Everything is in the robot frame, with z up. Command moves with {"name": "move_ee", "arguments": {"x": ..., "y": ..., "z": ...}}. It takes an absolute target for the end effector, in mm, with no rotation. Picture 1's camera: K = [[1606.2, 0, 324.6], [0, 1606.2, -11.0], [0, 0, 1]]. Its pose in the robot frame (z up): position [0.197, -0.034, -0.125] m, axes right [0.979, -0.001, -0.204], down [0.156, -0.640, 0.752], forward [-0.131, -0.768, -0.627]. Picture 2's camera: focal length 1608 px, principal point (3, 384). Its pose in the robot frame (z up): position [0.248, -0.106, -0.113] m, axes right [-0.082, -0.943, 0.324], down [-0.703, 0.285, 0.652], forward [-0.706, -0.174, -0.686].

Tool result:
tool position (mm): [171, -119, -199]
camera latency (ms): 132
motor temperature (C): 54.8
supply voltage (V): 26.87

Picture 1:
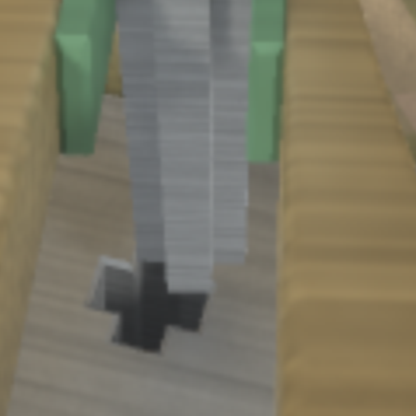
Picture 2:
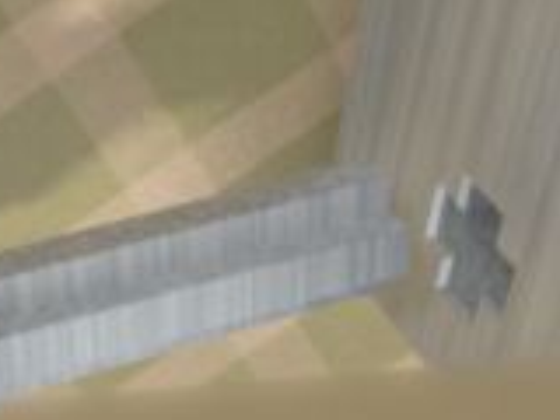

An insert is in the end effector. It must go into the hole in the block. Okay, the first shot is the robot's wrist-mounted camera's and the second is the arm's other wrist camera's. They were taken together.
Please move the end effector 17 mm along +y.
{"name": "move_ee", "arguments": {"x": 171, "y": -102, "z": -199}}

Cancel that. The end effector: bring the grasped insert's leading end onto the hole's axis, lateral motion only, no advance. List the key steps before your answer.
Now at [171, -119, -199]
Move by [-3, 0, 2]
x: 171 - 3 = 168
y: -119 + 0 = -119
z: -199 + 2 = -197
Final answer: {"name": "move_ee", "arguments": {"x": 168, "y": -119, "z": -197}}
